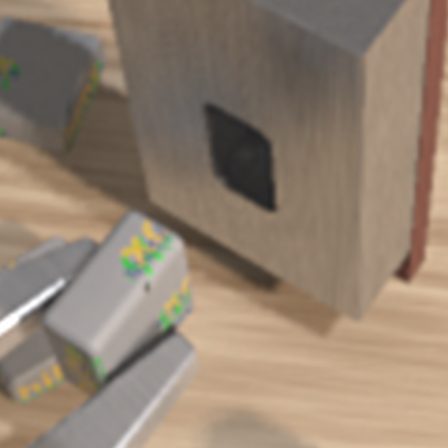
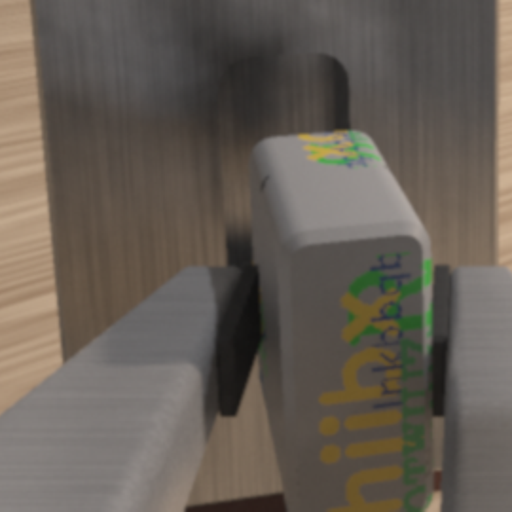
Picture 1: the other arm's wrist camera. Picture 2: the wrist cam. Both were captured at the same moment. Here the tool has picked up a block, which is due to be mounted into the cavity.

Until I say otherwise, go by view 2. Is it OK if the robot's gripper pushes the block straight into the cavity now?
Yes. It's lined up and straight, so guide it straight in.
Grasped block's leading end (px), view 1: (163, 257)
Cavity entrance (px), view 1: (241, 160)
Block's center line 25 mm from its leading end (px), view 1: (87, 354)
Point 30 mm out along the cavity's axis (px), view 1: (153, 270)
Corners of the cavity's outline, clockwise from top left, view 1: (201, 97), (271, 136), (278, 218), (213, 181)
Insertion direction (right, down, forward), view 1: [0.57, -0.68, 0.46]
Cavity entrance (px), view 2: (287, 179)
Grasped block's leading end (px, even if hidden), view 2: (315, 262)
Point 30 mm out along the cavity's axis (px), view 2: (320, 274)
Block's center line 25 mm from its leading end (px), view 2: (354, 369)
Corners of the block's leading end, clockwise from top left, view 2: (256, 144), (365, 135), (370, 372), (267, 386)
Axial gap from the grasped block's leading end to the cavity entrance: 27 mm
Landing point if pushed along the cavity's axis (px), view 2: (287, 180)
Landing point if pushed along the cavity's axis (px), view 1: (240, 160)
